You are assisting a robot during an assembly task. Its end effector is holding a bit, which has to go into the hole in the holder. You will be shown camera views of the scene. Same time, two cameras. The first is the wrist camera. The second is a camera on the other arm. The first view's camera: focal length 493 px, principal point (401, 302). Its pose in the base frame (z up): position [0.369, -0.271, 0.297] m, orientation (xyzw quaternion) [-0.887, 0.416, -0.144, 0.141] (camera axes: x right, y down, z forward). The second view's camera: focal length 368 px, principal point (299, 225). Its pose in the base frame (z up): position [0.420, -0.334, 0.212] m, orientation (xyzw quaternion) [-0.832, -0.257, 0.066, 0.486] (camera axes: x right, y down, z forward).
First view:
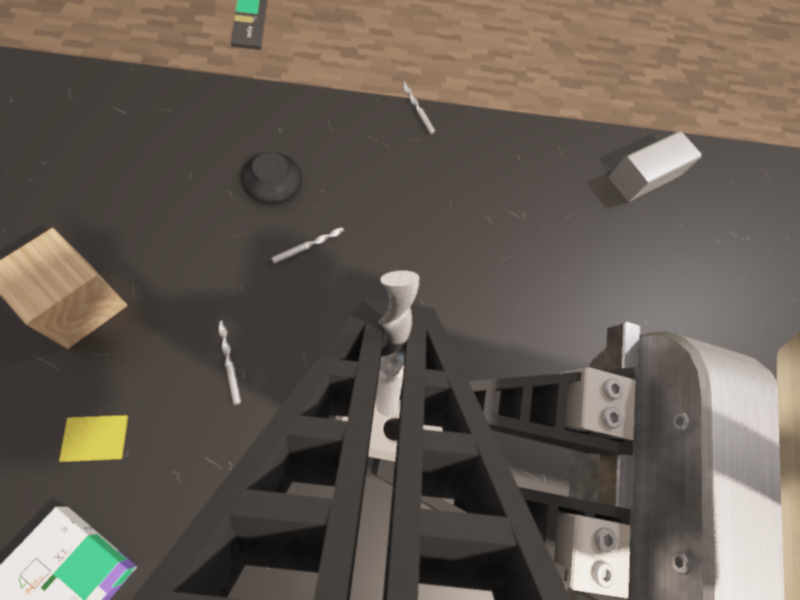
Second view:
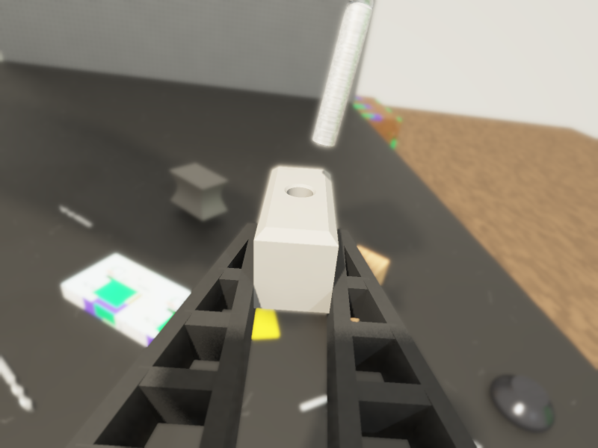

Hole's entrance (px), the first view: (394, 428)
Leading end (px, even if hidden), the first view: (386, 405)
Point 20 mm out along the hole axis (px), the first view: (404, 422)
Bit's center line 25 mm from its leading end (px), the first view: (390, 364)
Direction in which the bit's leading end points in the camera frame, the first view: [-0.06, 0.47, 0.88]
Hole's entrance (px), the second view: (300, 190)
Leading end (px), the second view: (322, 144)
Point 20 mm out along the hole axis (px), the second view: (307, 86)
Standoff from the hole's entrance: 8.7 mm
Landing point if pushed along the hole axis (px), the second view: (318, 184)
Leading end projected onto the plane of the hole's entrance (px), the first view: (383, 409)
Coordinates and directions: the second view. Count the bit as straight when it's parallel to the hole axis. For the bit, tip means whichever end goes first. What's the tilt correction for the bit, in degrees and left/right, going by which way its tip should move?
10° right
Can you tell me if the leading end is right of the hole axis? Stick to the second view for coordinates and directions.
Yes
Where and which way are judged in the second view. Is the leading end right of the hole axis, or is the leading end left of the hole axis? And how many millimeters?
3.7 mm right
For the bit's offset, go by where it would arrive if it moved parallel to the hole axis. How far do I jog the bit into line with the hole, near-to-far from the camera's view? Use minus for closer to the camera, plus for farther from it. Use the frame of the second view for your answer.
-3.5 mm
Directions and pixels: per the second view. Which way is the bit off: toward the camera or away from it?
Away from the camera, 3.5 mm.
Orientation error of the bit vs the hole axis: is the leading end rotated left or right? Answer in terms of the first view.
Right
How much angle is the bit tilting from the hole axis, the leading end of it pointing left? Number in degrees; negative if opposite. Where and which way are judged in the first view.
-3
